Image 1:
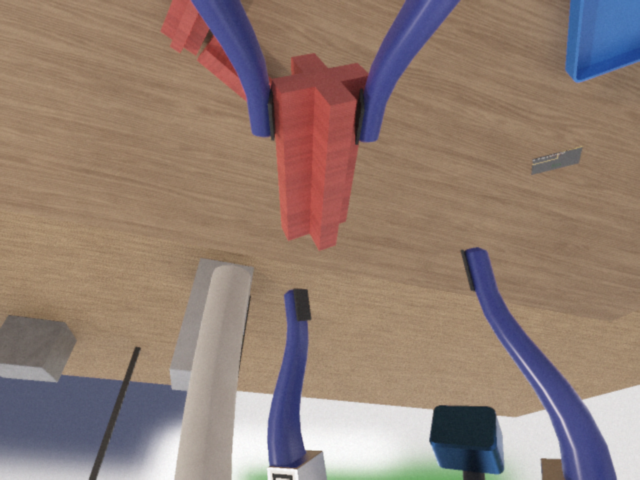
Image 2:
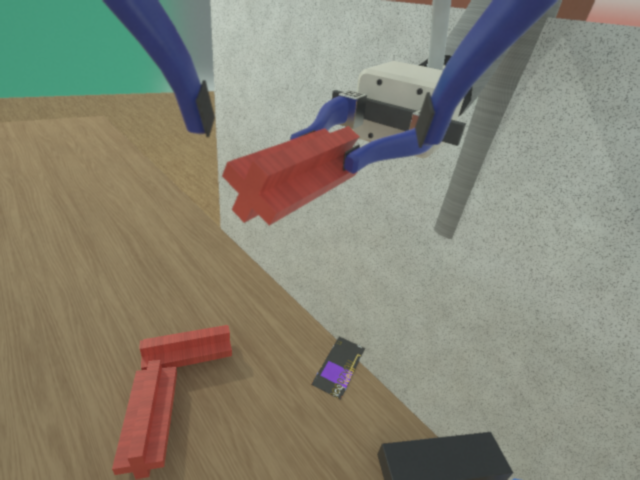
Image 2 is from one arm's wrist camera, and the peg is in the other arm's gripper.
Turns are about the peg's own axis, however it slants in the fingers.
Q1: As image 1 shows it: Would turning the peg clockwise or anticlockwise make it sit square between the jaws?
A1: clockwise

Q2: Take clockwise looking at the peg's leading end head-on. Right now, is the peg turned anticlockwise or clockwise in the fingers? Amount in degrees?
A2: clockwise, 26 degrees

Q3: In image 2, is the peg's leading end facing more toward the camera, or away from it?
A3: toward
